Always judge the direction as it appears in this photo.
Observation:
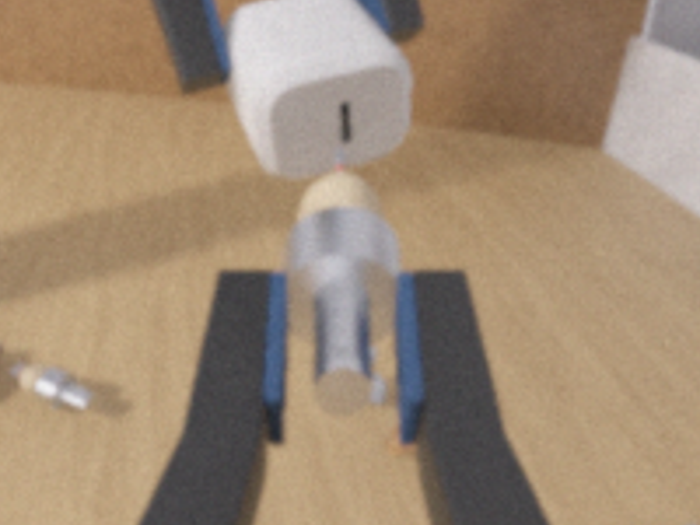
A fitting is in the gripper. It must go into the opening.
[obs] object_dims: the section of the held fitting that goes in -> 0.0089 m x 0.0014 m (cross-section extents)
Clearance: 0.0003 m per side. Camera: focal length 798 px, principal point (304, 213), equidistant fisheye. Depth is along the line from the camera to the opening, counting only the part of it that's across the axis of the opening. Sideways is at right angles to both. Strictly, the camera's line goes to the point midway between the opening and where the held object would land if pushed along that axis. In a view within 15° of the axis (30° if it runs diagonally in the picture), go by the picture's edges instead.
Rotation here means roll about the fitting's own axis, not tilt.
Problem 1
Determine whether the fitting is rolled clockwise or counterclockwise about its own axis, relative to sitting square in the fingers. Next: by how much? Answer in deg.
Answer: 0 deg
